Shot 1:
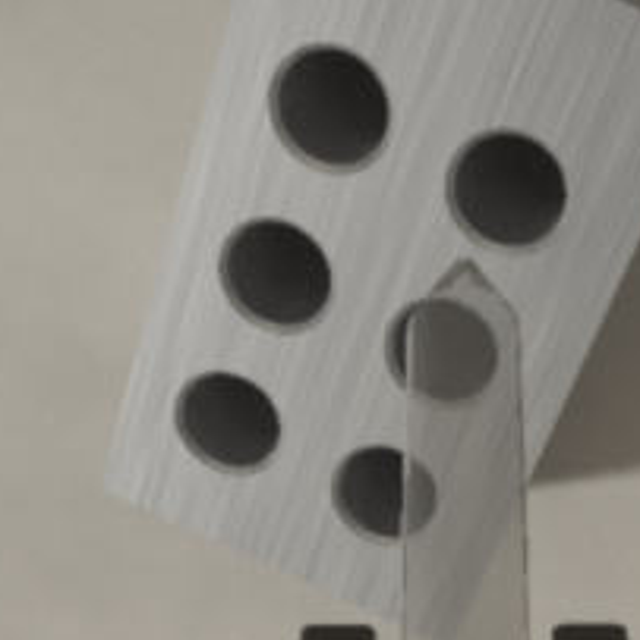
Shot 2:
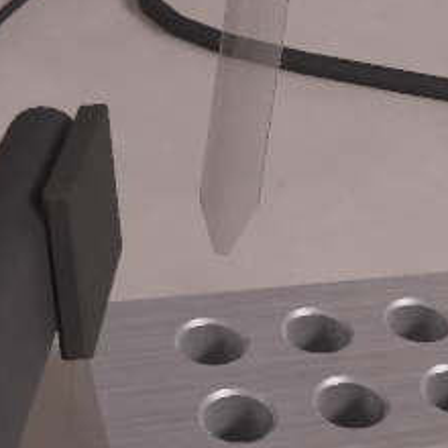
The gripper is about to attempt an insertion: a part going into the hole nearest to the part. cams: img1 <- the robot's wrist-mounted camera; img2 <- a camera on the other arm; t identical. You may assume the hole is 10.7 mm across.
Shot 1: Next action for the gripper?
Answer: Swing the part's rear end 14° left and 14° up in the image, pivoting on its tip. Then push it straight in.
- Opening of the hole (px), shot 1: (508, 193)
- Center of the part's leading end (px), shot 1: (463, 269)
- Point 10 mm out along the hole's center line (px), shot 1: (482, 234)
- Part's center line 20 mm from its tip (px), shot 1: (464, 426)
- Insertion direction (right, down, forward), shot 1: [0.25, -0.59, 0.77]
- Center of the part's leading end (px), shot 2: (221, 253)
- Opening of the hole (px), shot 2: (211, 340)
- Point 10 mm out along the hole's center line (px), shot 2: (216, 290)
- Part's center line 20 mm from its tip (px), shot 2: (239, 128)
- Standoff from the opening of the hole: 17 mm
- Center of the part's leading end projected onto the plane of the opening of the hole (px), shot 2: (213, 340)
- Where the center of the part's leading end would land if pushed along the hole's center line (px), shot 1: (508, 198)
